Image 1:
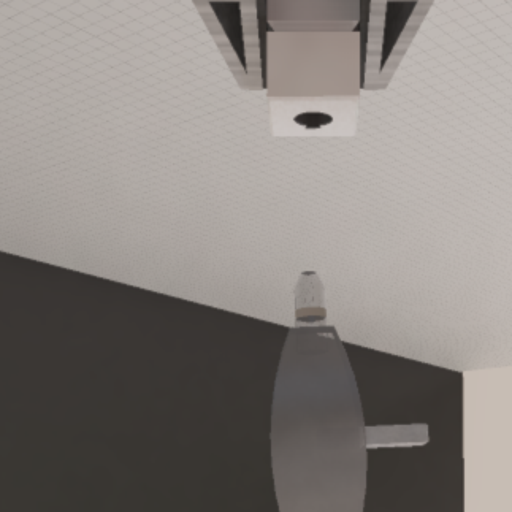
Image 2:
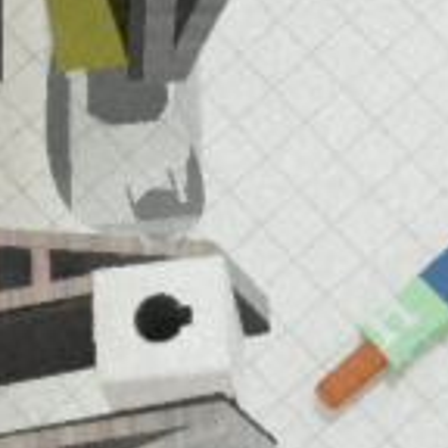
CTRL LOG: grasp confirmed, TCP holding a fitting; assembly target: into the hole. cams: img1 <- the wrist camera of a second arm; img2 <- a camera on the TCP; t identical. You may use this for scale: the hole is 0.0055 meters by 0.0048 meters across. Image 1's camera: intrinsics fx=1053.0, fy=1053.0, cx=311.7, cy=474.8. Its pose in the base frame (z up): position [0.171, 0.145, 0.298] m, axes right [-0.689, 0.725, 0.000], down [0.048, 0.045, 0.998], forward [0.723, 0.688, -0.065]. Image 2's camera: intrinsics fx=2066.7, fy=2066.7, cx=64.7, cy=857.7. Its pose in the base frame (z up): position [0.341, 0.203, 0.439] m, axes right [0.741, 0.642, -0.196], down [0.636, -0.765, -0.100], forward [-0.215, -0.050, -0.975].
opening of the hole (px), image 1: (313, 119)
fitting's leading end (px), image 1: (308, 272)
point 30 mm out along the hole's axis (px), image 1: (313, 343)
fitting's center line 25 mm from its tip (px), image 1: (317, 457)
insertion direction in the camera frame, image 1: [0.00, -1.00, 0.05]
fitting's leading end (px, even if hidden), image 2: (167, 242)
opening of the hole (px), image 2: (159, 318)
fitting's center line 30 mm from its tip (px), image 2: (115, 68)
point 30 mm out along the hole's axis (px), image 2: (111, 192)
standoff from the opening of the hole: 19.8 mm
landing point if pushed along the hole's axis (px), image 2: (193, 320)
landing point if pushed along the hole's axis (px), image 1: (308, 128)

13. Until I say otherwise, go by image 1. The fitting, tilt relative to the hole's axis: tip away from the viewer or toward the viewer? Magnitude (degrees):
0 degrees

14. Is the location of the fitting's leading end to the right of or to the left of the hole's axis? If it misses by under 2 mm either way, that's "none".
none

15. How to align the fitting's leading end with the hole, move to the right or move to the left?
right

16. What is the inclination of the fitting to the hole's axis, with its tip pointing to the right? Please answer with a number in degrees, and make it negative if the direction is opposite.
-3

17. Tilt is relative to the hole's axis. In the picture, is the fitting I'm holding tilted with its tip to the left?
Yes

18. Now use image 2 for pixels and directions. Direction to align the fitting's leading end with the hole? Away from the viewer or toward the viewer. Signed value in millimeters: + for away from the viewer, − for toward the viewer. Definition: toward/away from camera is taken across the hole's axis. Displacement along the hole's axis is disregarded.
1.5

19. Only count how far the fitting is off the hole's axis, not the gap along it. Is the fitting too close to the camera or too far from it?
Too close

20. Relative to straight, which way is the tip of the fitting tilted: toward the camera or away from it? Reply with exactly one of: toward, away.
toward

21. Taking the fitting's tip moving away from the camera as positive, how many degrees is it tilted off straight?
-3°
